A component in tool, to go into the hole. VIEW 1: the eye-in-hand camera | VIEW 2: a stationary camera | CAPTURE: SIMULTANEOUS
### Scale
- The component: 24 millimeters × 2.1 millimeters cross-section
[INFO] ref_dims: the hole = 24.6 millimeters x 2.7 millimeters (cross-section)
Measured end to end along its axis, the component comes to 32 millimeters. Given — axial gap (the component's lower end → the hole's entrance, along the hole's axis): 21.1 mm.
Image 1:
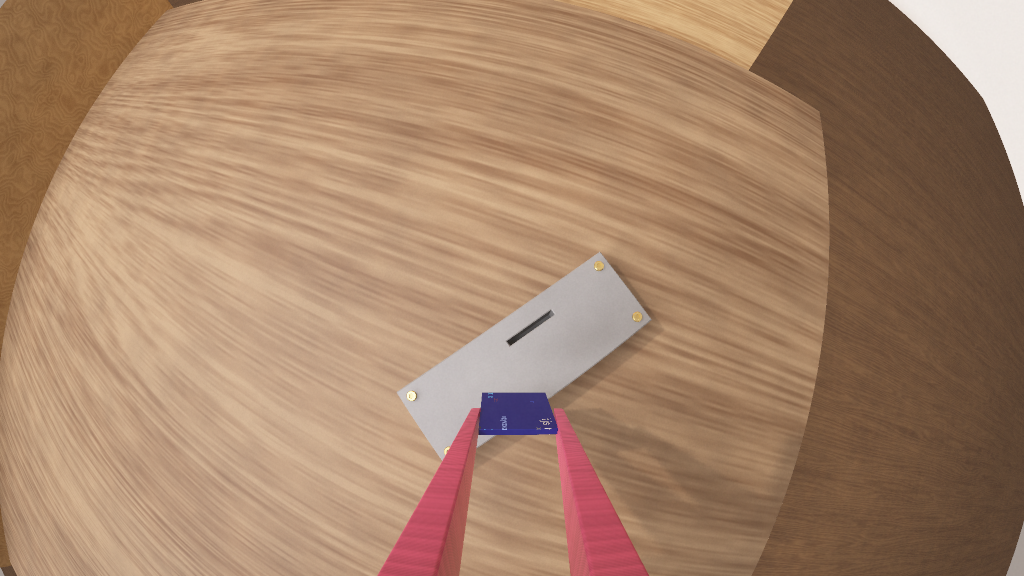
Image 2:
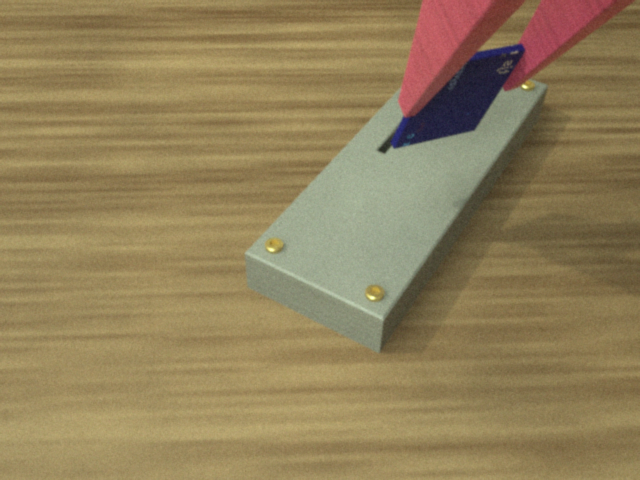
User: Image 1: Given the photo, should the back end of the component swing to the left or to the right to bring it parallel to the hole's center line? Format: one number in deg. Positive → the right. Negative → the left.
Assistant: -2.7
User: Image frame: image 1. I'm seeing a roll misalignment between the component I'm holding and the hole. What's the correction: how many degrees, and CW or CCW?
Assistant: 35.6° CCW
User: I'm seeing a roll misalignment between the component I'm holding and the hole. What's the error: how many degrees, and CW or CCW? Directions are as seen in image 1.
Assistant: 35.6° CW
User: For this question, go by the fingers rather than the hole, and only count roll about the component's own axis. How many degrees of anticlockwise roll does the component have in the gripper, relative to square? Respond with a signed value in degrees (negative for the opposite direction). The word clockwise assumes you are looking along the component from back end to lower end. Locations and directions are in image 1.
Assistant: -0.7
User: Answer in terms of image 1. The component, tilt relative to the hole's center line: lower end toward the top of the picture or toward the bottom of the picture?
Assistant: Up
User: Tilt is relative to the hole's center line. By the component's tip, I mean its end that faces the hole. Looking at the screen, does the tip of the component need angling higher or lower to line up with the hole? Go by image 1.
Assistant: Lower
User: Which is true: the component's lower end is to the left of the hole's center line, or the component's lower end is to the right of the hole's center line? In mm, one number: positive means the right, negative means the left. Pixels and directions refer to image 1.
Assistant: -7.6
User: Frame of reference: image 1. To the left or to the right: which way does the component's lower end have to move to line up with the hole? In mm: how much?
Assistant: 7.6 mm right
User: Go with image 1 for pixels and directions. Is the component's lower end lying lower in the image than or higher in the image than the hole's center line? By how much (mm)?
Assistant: 29.2 mm lower
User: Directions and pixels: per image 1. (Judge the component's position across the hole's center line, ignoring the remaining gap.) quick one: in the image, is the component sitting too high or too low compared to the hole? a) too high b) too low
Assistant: b
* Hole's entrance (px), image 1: (531,327)
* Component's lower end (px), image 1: (513,395)
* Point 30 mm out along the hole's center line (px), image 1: (534,315)
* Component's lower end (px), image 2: (433,136)
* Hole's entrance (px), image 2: (399,129)
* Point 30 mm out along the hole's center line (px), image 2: (410,43)
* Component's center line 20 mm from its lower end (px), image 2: (460,88)
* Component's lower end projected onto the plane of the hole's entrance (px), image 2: (423,196)
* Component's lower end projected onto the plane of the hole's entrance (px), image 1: (513,393)
